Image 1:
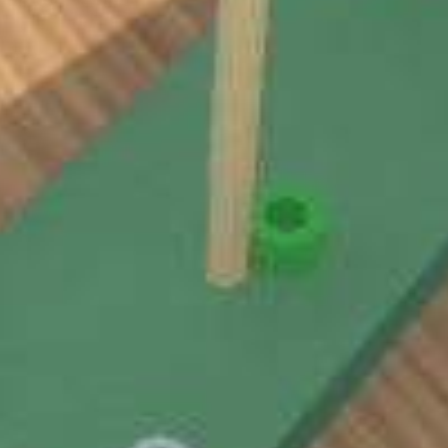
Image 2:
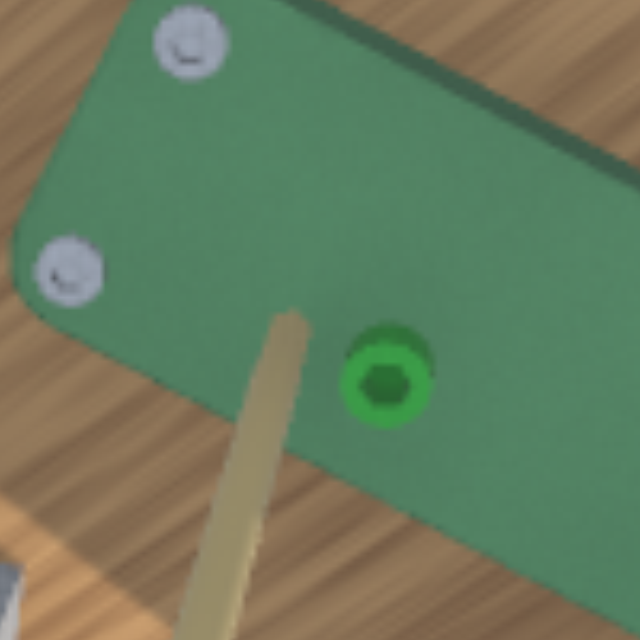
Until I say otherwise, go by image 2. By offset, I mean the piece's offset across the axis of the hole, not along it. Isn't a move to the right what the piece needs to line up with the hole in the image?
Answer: Yes

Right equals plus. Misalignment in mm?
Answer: -8.1 mm

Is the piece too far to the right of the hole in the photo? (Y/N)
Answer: N

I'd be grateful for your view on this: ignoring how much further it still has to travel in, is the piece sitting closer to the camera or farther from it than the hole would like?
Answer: closer

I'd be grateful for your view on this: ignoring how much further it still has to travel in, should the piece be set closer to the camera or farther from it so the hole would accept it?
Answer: farther
